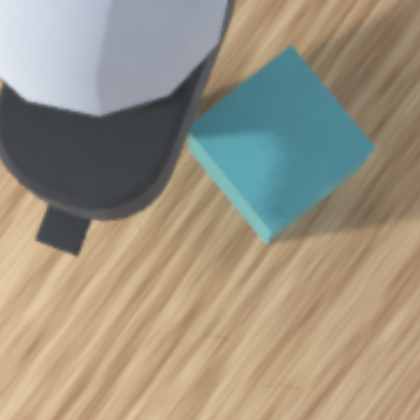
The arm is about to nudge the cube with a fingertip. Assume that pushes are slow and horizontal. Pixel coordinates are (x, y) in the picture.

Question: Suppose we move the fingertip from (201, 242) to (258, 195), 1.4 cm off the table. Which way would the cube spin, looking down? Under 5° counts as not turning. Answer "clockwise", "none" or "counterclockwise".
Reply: counterclockwise
